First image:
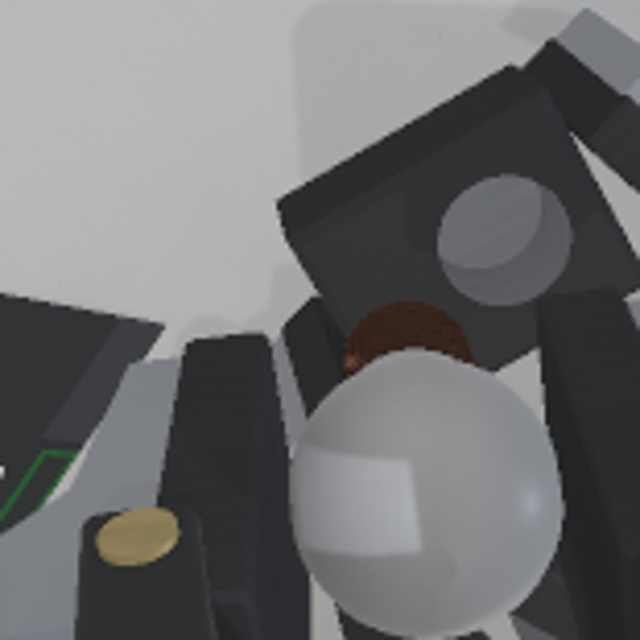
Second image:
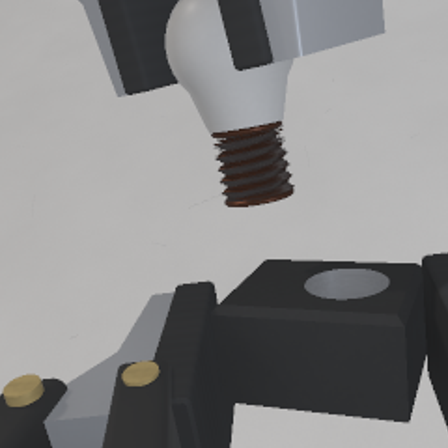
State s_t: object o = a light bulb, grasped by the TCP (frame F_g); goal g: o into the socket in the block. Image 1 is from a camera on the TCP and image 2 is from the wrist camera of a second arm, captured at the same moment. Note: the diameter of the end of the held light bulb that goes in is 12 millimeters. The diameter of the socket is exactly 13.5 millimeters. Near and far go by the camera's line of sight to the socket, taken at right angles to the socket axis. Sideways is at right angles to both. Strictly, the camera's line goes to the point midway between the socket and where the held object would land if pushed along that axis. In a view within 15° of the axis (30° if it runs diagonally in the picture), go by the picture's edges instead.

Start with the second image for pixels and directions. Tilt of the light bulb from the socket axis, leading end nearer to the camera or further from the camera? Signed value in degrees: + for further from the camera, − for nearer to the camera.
-3

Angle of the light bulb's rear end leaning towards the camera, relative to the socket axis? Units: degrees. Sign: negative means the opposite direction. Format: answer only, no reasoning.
-3

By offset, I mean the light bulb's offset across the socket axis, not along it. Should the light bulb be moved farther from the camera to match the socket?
No

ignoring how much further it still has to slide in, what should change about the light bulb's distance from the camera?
make it closer

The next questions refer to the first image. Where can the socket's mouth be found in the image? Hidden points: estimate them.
[504, 241]

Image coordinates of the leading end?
[406, 358]

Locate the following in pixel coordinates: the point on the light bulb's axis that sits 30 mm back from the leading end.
[429, 530]

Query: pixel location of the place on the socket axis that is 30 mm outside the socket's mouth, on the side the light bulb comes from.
[589, 351]

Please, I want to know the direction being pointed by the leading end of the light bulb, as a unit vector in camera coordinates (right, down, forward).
[0.02, -0.25, 0.97]

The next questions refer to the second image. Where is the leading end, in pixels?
[259, 199]

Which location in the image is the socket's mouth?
[346, 282]

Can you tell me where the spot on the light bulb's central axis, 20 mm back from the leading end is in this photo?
[236, 75]

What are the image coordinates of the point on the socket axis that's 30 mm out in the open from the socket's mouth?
[334, 93]

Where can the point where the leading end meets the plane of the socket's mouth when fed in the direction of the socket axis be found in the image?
[267, 278]

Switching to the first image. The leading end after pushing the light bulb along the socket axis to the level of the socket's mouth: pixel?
[385, 307]

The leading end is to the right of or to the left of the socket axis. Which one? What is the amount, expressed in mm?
Left, 13.6 mm

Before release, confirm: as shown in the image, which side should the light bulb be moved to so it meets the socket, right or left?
Right
